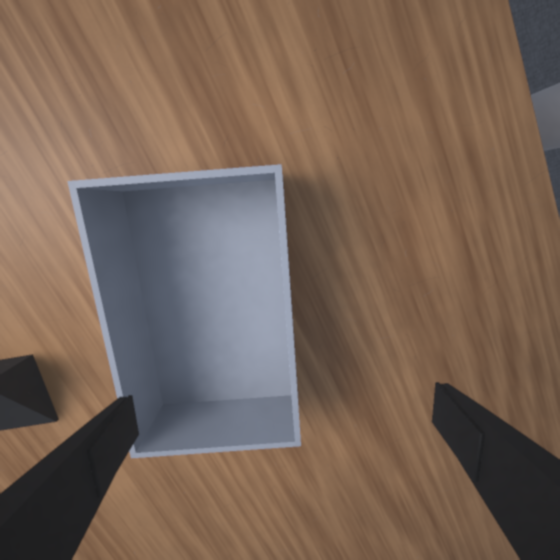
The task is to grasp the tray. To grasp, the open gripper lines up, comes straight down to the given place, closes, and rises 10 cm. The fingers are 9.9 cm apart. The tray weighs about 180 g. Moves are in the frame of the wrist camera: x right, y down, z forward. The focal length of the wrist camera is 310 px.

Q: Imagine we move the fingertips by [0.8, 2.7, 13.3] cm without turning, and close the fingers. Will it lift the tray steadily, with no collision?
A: Yes
